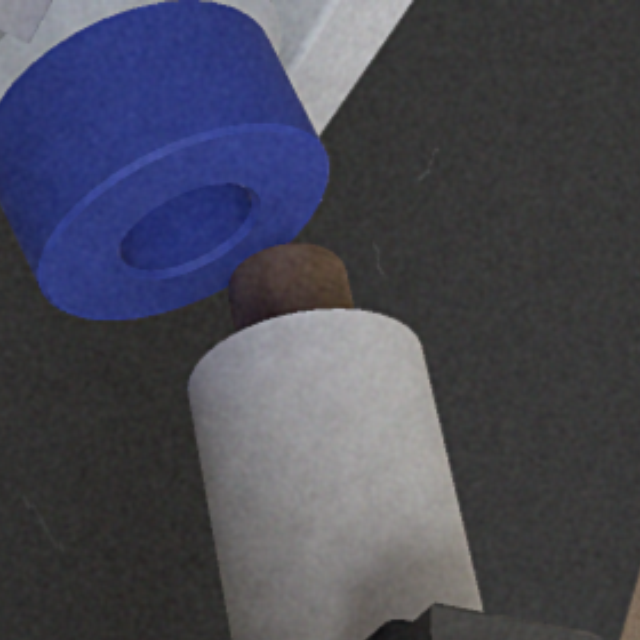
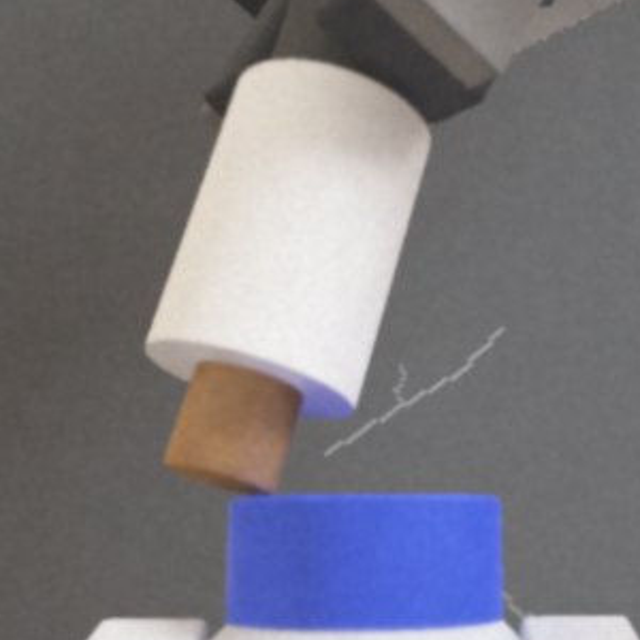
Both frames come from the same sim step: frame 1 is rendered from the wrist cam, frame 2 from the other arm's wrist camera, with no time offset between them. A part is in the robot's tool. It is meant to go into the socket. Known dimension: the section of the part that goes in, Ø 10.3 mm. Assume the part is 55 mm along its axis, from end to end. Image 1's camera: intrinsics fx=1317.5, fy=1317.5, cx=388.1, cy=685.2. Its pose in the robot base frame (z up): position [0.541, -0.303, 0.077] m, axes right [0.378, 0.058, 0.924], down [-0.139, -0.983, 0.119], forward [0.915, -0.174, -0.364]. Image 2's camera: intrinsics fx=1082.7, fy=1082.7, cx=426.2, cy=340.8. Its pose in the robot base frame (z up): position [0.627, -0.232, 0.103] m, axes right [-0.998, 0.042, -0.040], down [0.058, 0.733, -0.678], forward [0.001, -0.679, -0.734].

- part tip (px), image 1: (286, 278)
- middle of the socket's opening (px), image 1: (189, 233)
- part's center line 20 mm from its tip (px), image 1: (329, 489)
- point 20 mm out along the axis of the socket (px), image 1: (300, 461)
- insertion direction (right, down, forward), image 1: [-0.44, -0.89, 0.10]
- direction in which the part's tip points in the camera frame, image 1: [-0.20, -0.94, 0.27]
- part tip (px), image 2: (218, 481)
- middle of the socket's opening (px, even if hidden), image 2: (365, 498)
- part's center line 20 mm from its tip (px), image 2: (282, 279)
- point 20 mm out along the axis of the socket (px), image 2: (366, 281)
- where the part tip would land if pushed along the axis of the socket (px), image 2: (218, 499)
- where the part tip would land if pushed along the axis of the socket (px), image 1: (278, 262)

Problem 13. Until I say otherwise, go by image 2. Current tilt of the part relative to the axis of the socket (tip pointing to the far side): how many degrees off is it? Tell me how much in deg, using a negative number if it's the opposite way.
-7

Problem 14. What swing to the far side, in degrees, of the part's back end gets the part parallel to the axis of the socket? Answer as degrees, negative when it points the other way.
-7

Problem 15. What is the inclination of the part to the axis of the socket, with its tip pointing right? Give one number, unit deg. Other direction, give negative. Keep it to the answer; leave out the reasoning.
-16

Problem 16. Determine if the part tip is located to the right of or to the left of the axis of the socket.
left

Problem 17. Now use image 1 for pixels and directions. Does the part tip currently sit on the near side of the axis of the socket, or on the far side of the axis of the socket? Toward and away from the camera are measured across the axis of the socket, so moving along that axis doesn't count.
far side

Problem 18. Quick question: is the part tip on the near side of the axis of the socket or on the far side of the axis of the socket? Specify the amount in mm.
12 mm to the far side

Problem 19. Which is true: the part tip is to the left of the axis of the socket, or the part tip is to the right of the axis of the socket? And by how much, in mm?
5 mm right

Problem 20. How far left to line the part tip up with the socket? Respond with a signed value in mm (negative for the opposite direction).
5
